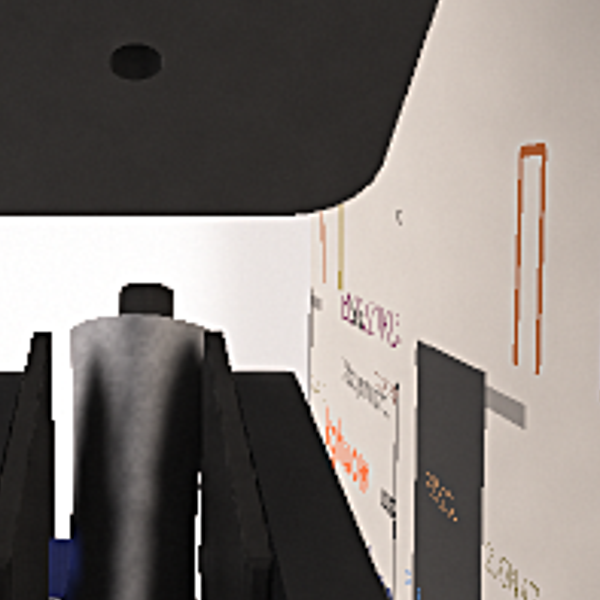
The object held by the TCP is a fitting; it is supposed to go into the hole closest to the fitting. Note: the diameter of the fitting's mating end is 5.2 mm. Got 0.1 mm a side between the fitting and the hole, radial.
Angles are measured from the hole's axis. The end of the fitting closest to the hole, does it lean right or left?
It leans right.

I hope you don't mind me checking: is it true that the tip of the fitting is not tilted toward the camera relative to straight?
No

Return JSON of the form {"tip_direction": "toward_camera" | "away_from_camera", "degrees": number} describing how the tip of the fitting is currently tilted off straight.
{"tip_direction": "toward_camera", "degrees": 8.9}

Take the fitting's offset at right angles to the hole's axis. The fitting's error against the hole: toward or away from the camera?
Away

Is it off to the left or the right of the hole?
right

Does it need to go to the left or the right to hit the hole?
left
